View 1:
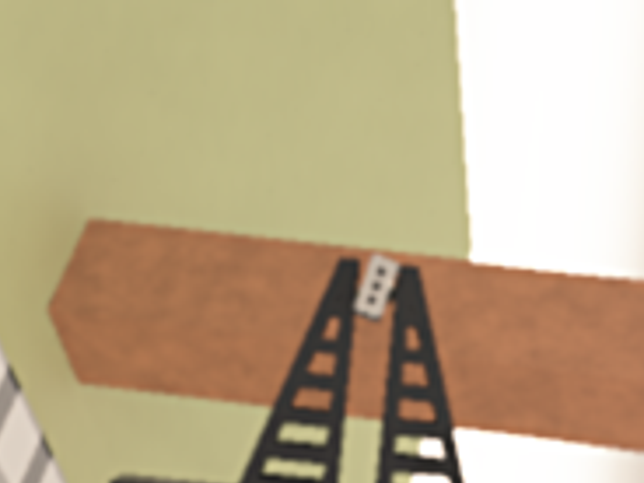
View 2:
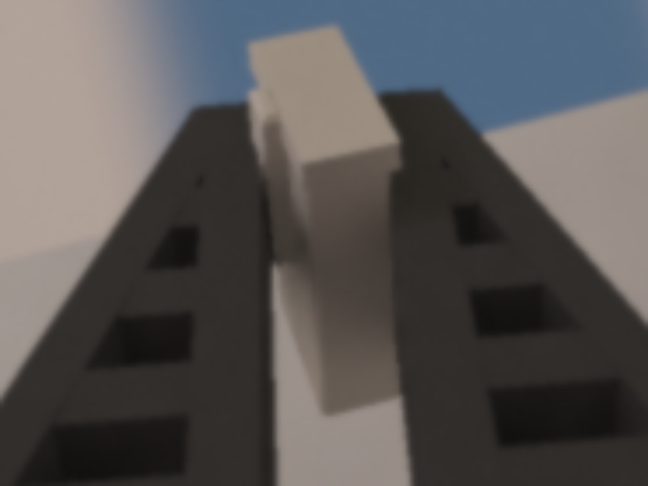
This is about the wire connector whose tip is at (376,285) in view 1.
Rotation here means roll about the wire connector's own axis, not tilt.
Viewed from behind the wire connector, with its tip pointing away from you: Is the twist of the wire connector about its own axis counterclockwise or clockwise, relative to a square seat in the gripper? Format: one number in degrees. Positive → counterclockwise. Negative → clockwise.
13
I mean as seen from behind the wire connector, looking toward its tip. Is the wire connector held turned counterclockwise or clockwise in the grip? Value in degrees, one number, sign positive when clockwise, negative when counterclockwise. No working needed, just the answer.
-13
